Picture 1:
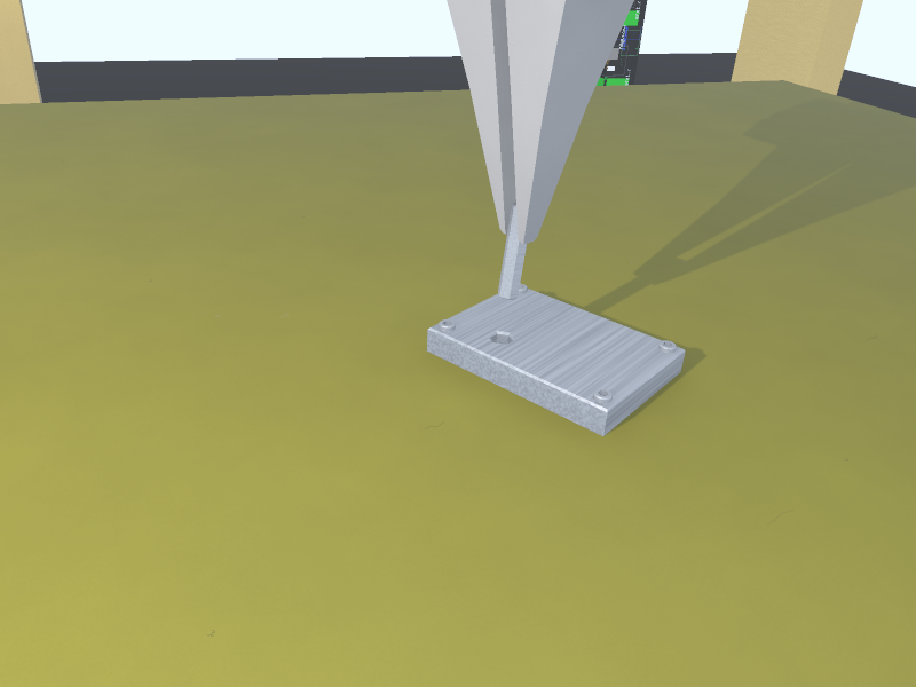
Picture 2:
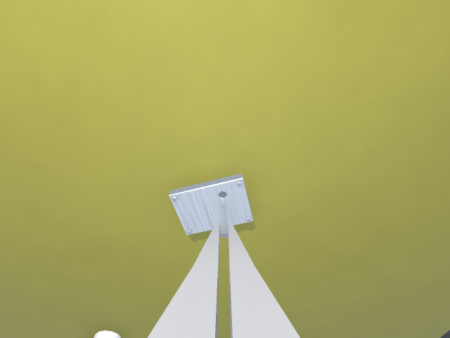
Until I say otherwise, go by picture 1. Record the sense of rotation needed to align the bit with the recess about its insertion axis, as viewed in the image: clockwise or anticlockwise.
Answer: anticlockwise
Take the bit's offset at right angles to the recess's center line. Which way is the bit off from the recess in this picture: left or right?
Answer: right
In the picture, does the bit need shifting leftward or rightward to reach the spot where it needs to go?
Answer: It needs shifting leftward.
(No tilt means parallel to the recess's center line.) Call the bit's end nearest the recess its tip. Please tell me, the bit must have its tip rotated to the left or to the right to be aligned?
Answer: To the right.
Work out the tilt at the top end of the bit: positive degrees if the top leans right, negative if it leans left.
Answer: +4°
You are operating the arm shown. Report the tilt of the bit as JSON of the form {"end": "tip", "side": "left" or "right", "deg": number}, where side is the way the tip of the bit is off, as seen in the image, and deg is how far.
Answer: {"end": "tip", "side": "left", "deg": 4}
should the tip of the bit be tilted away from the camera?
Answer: yes
